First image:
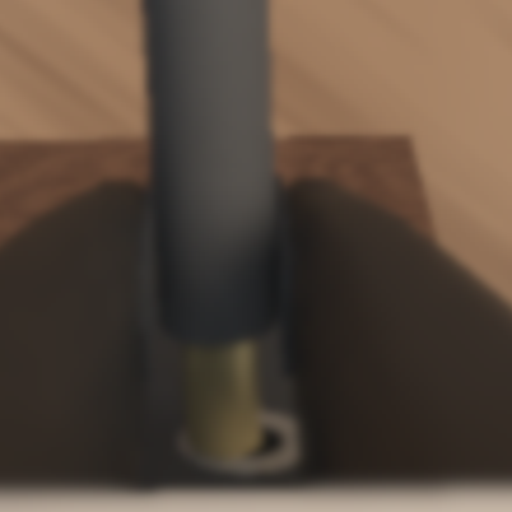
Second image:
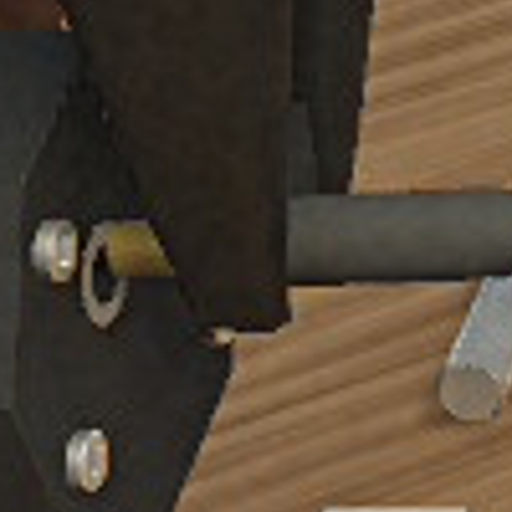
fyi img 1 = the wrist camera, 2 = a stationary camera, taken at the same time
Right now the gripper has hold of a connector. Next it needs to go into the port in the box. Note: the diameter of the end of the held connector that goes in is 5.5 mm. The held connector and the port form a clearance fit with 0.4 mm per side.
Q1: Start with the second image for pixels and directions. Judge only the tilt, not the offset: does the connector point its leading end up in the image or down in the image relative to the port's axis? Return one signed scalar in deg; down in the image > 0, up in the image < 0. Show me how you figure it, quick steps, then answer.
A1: Leading end at (112, 250)
30 mm back along its center line: (398, 237)
If it were straight, that would be at (399, 264)
The difference has a component of 27.4 px up in the image
At about 10.5 px/mm, that's 27.4 / 10.5 = 2.6 mm
Its rear end leans asin(2.6 / 30) = 5° that way, so its leading end points down in the image
Answer: 5
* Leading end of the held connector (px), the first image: (224, 448)
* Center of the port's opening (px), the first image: (245, 441)
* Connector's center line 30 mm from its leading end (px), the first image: (208, 74)
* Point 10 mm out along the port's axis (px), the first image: (244, 319)
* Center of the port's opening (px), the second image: (105, 273)
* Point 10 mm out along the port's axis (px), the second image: (199, 278)
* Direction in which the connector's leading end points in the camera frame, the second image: [-0.96, 0.06, 0.28]
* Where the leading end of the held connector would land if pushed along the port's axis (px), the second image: (109, 249)
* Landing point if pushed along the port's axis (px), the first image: (224, 452)

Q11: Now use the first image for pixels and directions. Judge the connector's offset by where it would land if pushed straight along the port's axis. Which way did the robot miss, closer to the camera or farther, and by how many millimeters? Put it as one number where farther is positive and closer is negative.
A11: -1.8 mm

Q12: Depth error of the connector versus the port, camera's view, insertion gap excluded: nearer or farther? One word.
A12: nearer
